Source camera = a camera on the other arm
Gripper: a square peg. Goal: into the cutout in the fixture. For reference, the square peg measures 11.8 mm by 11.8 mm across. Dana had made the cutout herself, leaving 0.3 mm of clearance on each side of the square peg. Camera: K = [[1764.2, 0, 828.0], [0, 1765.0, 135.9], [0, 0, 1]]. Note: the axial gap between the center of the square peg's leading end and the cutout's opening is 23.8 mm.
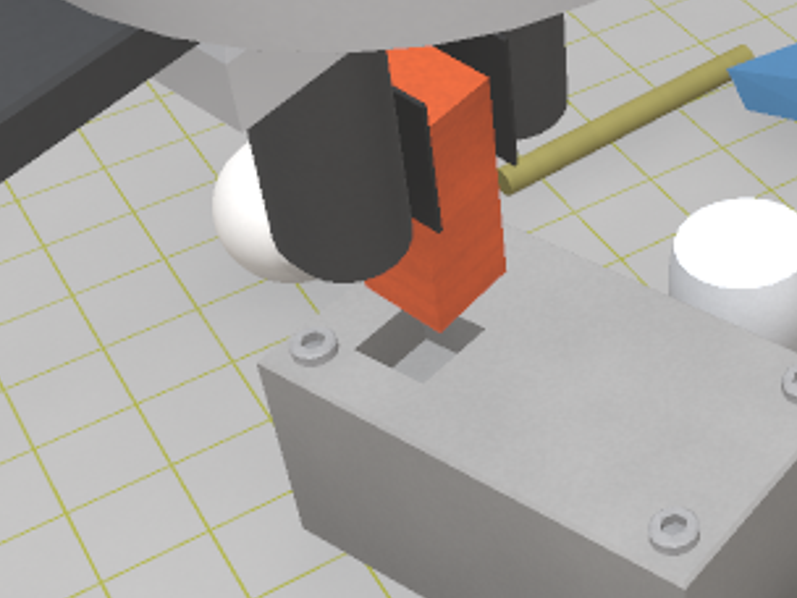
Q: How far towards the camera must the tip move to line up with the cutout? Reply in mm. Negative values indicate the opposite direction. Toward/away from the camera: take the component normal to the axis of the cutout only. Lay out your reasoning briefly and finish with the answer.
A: Tip at (436, 278), cutout at (420, 339)
Gap along the axis ≈ 23.8 mm
Pushed straight in, it lands at (462, 417)
Its miss has a component of 85.7 px nearer to the camera
Scale that way ≈ 5.26 px/mm
Offset = 85.7 / 5.26 = 16.3 mm
Answer: -16.3
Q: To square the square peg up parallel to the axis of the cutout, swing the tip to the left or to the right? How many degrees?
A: Right, 2°
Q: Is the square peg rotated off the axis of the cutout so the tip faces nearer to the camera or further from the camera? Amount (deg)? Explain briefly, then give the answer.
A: If it were straight, the square peg would be seen about 50° from end-on
It's seen about 40° from end-on
Its top leans 50 - 40 = 10° nearer to the camera, so its tip points further from the camera
Answer: Further, 10°
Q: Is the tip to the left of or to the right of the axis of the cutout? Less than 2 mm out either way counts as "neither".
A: Right
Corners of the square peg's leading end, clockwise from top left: (365, 286), (433, 226), (506, 271), (440, 333)
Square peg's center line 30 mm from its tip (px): (412, 101)
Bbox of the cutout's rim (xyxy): [353, 296, 485, 384]
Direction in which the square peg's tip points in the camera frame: [-0.07, 0.69, 0.72]
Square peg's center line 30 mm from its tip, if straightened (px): (398, 74)
